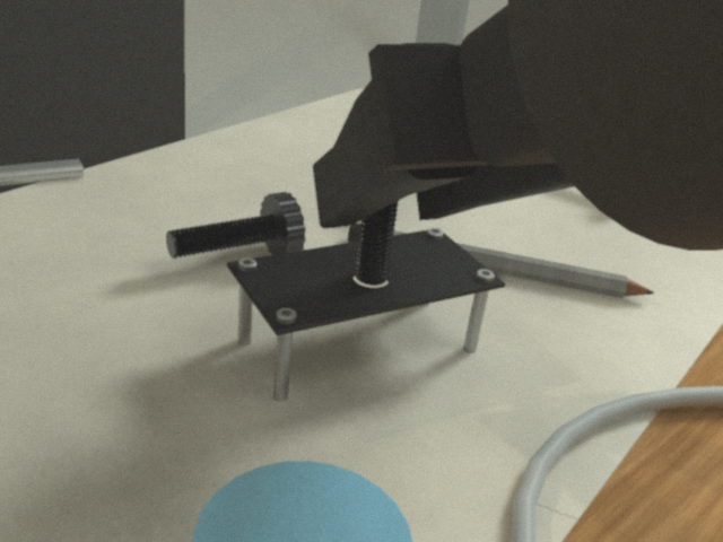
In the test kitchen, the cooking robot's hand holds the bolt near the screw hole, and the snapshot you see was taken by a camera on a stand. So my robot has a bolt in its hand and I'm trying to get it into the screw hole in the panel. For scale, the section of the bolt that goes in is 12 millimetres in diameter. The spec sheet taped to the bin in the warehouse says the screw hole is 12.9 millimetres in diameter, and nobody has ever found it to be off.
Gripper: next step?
It's lined up and straight, so guide it straight in.
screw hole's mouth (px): (371, 277)
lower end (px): (371, 277)
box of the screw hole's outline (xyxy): [352, 268, 389, 287]
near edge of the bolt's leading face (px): (370, 285)
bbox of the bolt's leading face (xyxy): [355, 269, 387, 286]
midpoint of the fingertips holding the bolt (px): (379, 191)
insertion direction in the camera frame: [-0.10, 0.86, 0.50]
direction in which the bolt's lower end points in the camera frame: [-0.10, 0.86, 0.50]
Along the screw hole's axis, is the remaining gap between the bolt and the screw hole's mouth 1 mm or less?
yes
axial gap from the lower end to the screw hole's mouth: 0.2 mm
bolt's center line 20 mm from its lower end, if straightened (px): (377, 227)
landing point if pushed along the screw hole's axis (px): (371, 277)
